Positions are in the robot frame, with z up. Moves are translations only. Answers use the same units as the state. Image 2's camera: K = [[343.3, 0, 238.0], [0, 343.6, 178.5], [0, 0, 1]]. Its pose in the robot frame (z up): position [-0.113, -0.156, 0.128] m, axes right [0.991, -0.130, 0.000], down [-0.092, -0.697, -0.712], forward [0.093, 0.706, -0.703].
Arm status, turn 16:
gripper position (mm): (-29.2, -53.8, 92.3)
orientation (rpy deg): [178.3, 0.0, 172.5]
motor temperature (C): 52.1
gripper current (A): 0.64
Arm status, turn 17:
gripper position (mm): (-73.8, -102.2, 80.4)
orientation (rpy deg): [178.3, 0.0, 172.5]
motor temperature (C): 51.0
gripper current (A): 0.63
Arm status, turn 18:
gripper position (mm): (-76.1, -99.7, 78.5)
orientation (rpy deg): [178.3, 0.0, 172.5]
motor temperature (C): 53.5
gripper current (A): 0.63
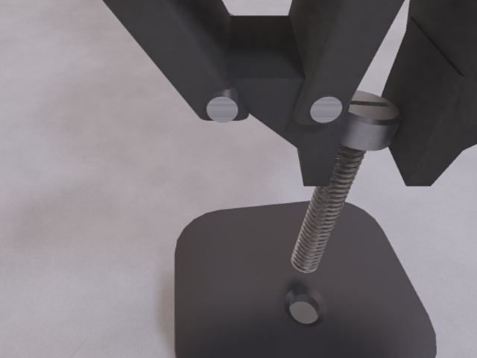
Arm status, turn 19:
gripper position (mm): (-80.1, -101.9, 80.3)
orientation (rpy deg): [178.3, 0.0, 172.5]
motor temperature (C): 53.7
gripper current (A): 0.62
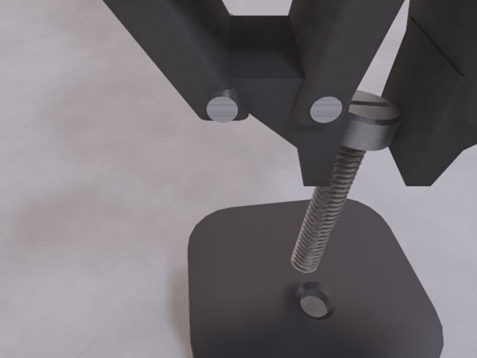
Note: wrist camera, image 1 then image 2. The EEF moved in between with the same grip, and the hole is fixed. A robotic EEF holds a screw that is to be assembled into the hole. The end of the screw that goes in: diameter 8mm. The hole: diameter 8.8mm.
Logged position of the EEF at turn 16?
(-29.2, -53.8, 92.3)

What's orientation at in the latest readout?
[178.3, 0.0, 172.5]

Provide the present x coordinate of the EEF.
-80.1
